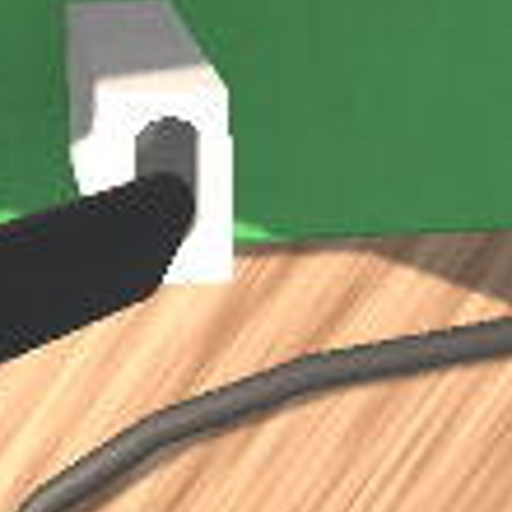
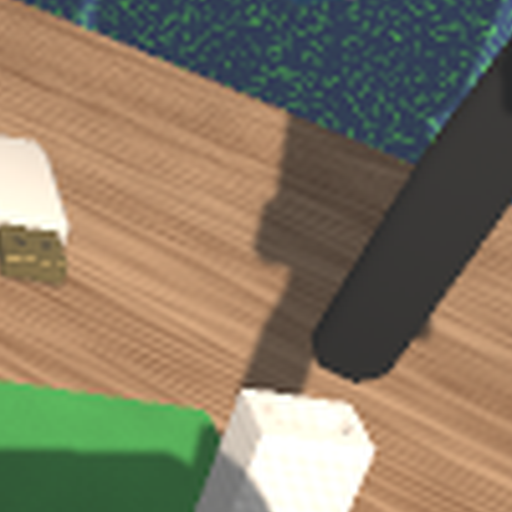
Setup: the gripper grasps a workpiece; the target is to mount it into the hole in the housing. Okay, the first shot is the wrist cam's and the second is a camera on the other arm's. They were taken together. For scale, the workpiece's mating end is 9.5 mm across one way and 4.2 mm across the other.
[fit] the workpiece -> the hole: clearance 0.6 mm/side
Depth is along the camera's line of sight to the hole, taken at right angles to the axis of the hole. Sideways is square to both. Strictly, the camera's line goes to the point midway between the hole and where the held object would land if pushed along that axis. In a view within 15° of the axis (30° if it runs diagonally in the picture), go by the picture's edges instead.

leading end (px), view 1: (167, 229)
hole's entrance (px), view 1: (170, 188)
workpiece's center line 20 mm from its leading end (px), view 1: (64, 269)
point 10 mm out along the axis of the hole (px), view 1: (186, 222)
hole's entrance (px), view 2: (307, 418)
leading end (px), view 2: (340, 367)
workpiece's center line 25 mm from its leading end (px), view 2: (414, 256)
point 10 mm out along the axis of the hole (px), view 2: (334, 352)
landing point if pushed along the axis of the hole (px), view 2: (316, 425)
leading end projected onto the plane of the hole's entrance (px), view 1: (154, 199)

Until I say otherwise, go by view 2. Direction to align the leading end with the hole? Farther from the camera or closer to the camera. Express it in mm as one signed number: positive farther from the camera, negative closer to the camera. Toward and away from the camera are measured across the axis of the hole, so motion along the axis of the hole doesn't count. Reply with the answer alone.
0.6

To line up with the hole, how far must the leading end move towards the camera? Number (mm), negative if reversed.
-0.6

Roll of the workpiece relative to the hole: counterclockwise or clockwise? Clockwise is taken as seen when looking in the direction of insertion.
clockwise

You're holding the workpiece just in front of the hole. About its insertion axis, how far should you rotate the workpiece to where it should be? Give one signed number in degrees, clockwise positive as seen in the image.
-26°

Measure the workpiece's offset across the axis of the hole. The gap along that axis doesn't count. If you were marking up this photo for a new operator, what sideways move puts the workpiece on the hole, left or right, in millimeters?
Left, 1.2 mm

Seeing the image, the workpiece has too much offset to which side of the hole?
The right

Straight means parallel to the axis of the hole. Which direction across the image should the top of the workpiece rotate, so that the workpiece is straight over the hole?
Left

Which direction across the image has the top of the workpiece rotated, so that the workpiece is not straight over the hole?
Right

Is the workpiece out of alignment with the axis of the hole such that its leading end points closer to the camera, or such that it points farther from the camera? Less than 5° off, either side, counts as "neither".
farther

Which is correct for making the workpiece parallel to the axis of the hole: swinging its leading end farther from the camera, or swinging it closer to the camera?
closer

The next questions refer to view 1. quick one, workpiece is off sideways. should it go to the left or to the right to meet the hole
to the right

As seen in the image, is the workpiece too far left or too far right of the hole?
Too far left
